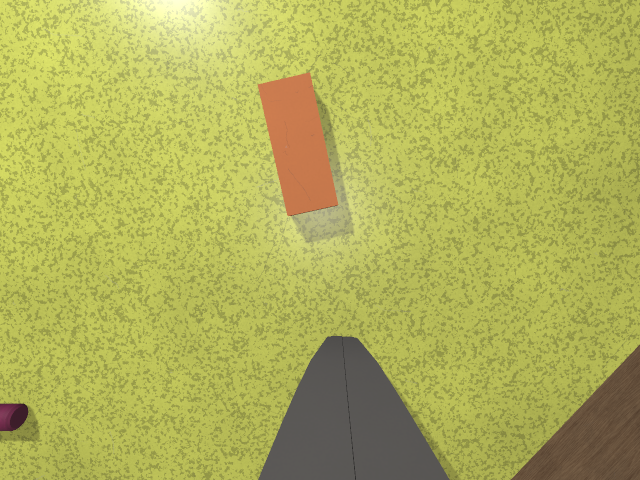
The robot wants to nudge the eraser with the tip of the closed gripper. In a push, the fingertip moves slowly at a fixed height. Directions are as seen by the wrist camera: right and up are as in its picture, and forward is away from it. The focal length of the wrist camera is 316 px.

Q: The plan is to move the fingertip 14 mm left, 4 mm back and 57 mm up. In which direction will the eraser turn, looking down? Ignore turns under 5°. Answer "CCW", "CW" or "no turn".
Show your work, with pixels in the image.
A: The push goes from [341, 340] to [307, 200].
In the image, it goes mostly up.
The center of mass is at [299, 148].
The push's line passes through the center of mass.
Pushing up, through the center of mass, slides it with almost no turn.
Answer: no turn

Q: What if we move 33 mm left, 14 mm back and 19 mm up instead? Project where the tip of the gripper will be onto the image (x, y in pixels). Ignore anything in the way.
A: [254, 301]
